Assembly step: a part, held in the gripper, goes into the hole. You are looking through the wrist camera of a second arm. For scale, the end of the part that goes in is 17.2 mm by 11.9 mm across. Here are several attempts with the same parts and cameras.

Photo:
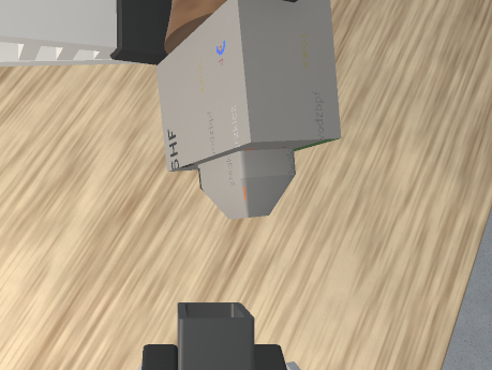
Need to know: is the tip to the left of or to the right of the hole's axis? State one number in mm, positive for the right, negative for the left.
+7

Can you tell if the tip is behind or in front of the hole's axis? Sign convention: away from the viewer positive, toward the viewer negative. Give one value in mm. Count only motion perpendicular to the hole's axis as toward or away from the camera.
-12
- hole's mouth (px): (212, 309)
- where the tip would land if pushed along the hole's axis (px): (247, 321)
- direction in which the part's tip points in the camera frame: [0.11, 0.99, 0.07]
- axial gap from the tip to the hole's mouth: 21 mm

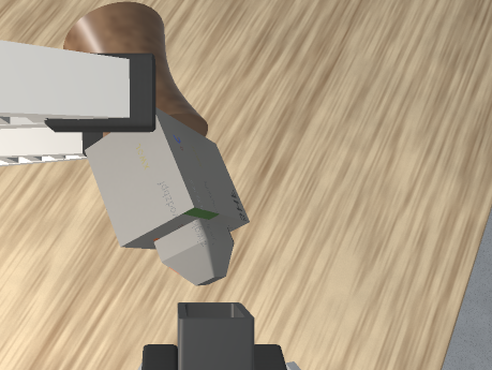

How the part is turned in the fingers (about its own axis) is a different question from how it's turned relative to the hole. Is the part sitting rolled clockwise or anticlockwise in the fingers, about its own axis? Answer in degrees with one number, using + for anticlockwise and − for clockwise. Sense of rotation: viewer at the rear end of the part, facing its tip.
-23

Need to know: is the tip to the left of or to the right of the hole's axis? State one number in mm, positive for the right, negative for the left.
0

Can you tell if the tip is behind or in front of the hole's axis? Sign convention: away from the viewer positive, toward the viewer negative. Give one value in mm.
-2
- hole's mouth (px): (212, 309)
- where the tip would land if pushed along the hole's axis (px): (211, 311)
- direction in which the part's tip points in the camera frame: [0.36, 0.91, -0.20]
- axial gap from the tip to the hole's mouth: 7 mm

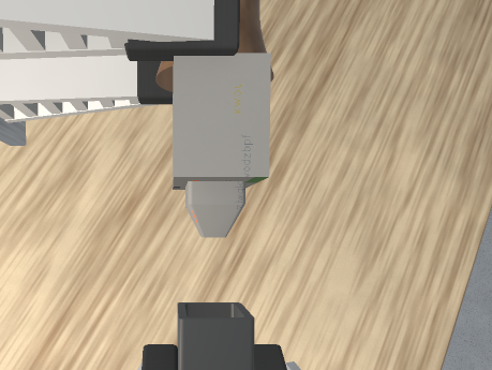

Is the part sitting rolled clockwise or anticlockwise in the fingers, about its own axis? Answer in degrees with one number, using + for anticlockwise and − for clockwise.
0

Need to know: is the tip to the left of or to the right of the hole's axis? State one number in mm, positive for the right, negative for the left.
0

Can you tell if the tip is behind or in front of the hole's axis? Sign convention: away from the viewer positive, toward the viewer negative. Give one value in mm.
0
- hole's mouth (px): (212, 309)
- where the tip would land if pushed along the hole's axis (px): (212, 309)
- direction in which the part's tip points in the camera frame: [0.00, 1.00, 0.07]
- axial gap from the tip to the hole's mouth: 16 mm

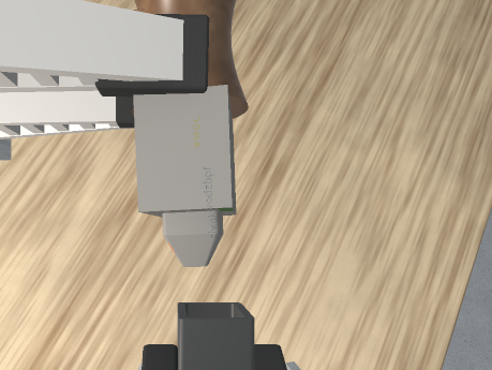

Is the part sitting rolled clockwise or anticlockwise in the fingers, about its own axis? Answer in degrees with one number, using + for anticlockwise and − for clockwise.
-9

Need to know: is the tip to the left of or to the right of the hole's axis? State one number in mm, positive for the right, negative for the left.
-4
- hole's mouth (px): (212, 309)
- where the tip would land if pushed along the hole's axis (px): (196, 309)
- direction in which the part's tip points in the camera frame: [0.04, 1.00, 0.04]
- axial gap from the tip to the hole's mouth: 10 mm

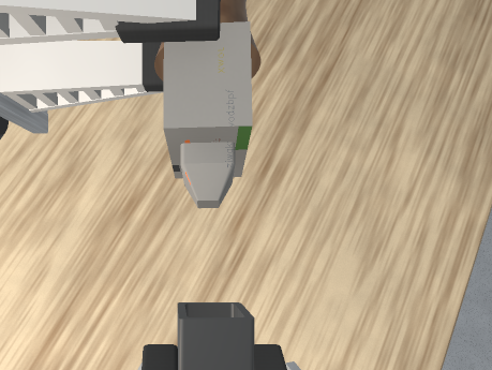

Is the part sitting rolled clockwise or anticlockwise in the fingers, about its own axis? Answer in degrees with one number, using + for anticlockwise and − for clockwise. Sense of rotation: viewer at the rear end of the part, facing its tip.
0

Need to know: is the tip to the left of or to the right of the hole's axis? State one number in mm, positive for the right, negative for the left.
-1

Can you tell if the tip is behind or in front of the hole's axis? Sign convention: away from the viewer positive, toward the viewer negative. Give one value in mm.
+5
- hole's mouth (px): (212, 309)
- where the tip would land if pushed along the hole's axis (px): (207, 306)
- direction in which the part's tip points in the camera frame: [0.00, 0.99, -0.14]
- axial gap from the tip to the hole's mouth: 24 mm
